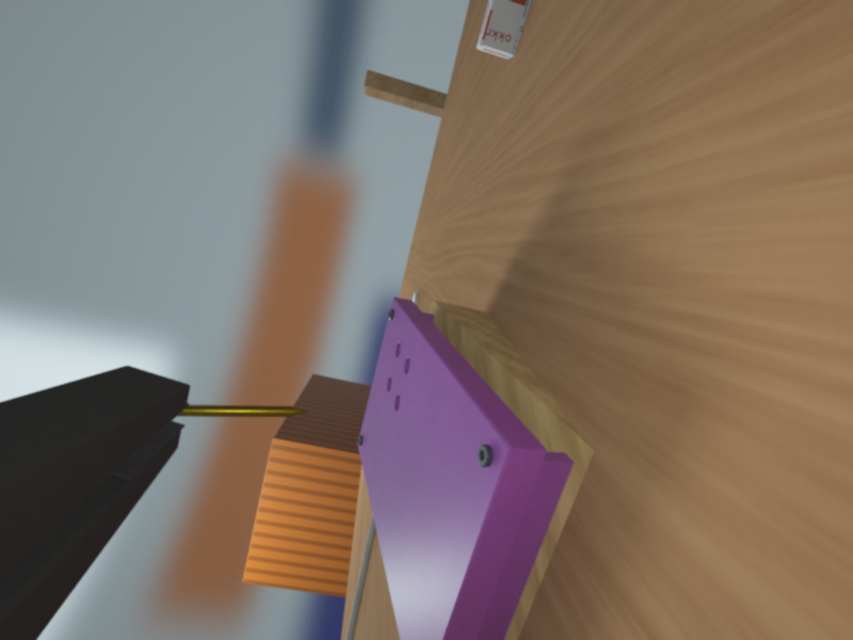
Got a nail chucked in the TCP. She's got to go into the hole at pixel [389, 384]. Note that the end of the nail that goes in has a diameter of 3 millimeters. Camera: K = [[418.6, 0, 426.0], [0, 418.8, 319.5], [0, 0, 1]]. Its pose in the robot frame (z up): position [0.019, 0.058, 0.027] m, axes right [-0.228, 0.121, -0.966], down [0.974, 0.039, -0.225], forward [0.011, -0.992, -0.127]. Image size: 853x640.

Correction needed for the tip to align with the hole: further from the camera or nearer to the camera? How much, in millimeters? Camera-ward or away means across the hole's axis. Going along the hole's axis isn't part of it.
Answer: further, 19.0 mm
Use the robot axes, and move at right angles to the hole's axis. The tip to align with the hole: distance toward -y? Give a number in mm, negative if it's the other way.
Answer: 20.4
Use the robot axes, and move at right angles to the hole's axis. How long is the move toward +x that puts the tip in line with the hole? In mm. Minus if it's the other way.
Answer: -5.8
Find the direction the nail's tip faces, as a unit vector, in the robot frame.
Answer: [-0.14, -0.19, -0.97]
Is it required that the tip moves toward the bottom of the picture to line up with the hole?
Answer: no
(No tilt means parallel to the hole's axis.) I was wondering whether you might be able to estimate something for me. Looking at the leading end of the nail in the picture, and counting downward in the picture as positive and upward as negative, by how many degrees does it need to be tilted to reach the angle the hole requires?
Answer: +4°
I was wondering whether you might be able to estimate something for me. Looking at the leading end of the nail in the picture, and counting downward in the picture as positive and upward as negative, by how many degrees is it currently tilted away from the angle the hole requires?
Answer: -4°
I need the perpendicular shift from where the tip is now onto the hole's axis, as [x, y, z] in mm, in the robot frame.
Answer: [-5.8, -20.4, 4.9]
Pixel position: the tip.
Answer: (308, 411)
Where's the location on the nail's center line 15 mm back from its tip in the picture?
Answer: (249, 411)
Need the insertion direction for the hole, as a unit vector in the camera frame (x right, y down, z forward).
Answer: [0.93, 0.16, 0.34]
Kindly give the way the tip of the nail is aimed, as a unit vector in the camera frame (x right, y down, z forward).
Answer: [0.95, 0.08, 0.31]
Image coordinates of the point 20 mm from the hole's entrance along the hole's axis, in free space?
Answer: (331, 377)
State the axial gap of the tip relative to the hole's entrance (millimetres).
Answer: 27.6 mm
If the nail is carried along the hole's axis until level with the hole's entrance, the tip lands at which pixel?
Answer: (402, 419)
